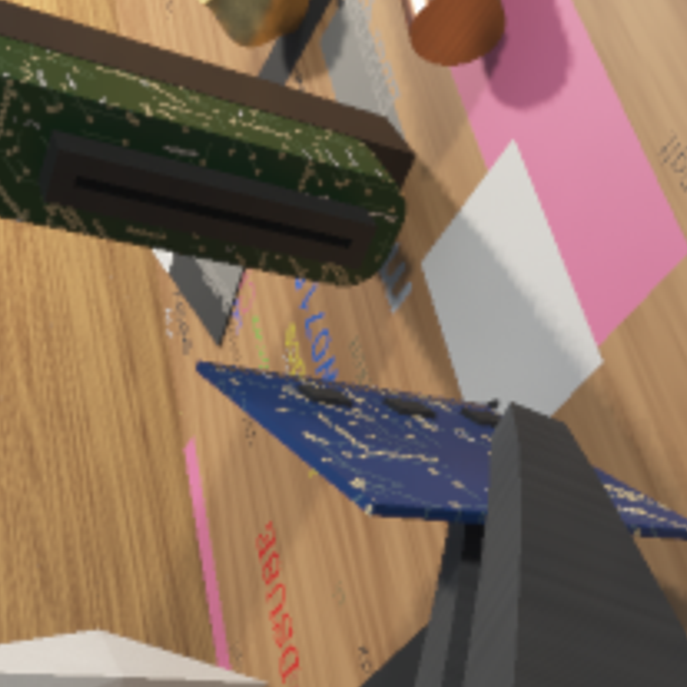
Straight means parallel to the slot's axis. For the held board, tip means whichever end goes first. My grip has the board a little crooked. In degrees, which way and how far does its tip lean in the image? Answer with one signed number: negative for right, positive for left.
14°
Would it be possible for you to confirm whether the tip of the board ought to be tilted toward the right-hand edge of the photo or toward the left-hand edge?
It ought to be tilted toward the right-hand edge.
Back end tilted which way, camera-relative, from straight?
Toward the camera.
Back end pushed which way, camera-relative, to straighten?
Away from the camera.
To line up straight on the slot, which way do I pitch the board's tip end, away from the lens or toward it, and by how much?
Toward the lens, 13°
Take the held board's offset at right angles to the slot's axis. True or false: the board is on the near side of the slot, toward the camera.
False
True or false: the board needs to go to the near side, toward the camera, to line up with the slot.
True
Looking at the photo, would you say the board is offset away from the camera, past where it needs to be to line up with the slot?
Yes
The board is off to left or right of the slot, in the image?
Right
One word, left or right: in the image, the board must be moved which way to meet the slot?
left
